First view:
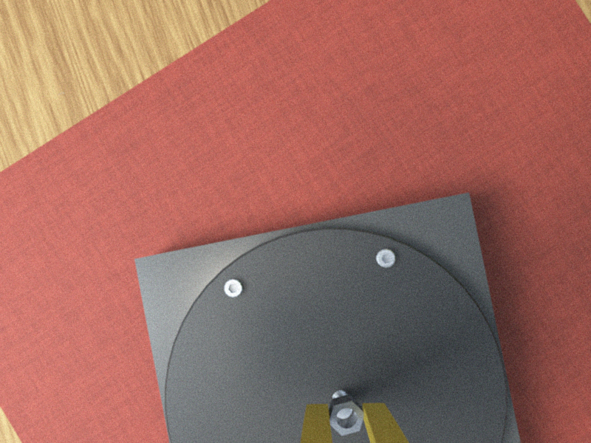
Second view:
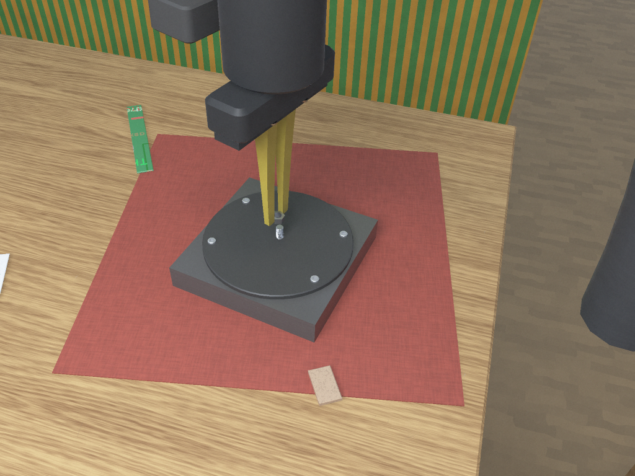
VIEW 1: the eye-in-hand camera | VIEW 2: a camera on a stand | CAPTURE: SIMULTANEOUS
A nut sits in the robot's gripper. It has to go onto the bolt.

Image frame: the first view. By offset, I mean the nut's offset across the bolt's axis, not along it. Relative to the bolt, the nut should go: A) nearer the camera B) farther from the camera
B
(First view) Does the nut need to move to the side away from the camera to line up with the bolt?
Yes
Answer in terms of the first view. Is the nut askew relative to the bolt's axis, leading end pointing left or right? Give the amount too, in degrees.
Left, 3°
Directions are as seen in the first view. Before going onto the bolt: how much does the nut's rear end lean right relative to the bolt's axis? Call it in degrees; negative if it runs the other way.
3
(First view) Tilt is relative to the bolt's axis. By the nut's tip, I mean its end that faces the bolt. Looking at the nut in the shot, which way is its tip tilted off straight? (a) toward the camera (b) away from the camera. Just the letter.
a
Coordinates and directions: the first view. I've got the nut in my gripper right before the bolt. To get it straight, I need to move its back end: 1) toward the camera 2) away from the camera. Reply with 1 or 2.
1
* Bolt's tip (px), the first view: (342, 410)
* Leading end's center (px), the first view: (344, 410)
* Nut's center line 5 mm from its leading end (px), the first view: (346, 418)
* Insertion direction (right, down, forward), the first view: [0.03, 0.02, 1.00]
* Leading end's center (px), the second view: (277, 219)
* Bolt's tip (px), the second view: (279, 227)
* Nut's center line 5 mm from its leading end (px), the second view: (277, 215)
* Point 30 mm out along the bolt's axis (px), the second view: (279, 197)
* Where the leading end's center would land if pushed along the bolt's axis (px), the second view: (277, 225)
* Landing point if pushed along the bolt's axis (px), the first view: (342, 403)
